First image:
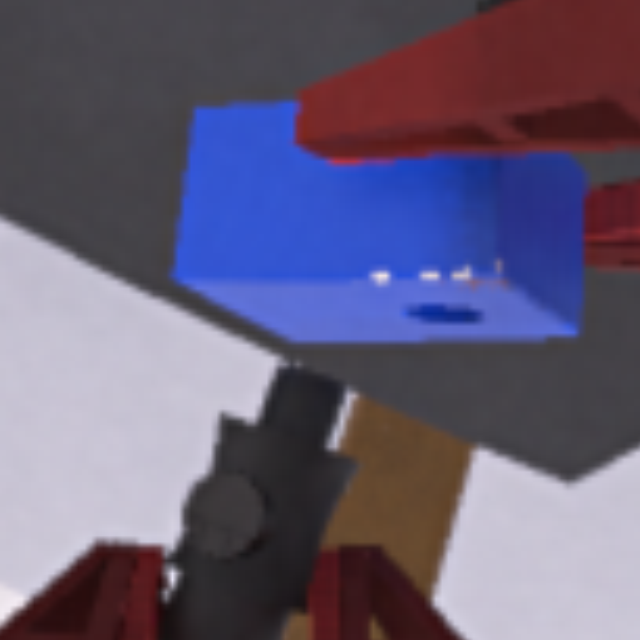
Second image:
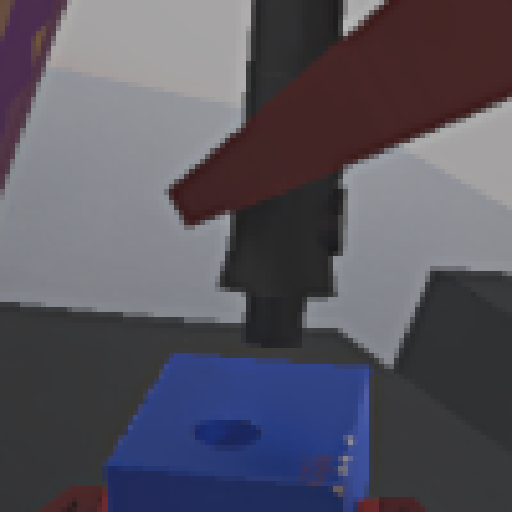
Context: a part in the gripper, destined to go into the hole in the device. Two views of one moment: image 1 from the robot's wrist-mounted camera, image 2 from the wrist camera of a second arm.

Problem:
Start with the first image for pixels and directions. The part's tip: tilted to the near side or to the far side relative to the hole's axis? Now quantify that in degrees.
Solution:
near side, 5°
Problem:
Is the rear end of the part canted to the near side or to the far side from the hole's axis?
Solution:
far side
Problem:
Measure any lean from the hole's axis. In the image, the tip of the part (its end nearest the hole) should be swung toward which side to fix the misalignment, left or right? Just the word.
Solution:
left
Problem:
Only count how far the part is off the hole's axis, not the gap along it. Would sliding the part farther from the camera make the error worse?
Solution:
Yes
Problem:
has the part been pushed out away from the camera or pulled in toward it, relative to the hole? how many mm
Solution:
pushed out away from the camera, 2 mm
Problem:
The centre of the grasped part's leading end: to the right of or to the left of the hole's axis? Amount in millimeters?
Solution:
left, 11 mm
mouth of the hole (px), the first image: (444, 315)
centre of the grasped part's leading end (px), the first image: (313, 375)
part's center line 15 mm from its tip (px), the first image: (256, 534)
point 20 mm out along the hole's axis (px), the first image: (428, 540)
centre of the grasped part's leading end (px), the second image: (272, 343)
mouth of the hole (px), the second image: (227, 432)
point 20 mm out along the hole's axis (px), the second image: (225, 254)
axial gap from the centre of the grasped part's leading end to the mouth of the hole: 6 mm
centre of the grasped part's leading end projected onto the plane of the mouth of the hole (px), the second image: (272, 393)
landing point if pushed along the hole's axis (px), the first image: (319, 308)
